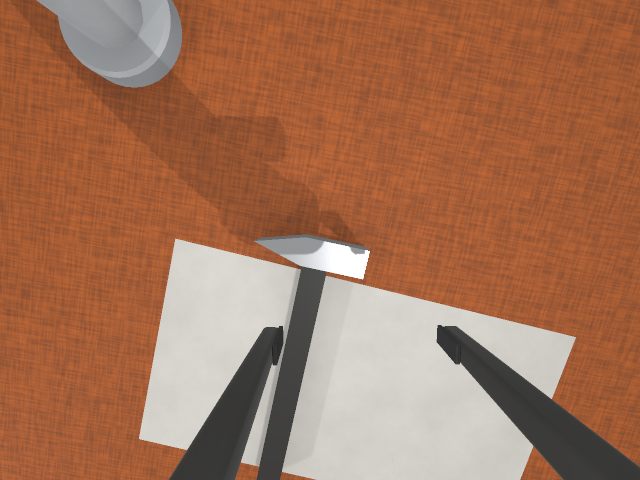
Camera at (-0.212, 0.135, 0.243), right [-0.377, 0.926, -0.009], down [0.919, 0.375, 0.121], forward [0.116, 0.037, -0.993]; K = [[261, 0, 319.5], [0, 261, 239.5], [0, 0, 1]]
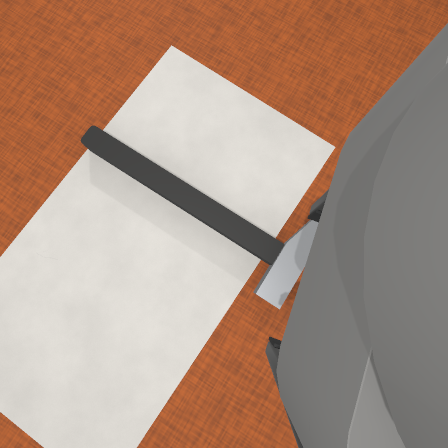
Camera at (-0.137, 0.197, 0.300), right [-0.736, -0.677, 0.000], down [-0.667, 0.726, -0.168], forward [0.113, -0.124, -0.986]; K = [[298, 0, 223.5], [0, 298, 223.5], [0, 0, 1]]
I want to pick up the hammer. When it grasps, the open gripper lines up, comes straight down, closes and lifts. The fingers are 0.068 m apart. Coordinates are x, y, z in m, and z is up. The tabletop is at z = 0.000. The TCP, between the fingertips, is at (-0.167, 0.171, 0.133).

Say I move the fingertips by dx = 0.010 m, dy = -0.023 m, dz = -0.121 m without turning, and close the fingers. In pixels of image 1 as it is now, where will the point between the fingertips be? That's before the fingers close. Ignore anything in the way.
(313, 271)

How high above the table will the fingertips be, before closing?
0.012 m

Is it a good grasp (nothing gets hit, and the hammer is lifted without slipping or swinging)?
No.

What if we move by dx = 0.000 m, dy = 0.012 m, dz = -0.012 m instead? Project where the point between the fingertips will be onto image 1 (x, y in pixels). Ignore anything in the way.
(379, 331)

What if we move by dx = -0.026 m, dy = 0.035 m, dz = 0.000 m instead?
(456, 310)

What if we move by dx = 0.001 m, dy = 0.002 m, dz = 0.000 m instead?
(363, 337)
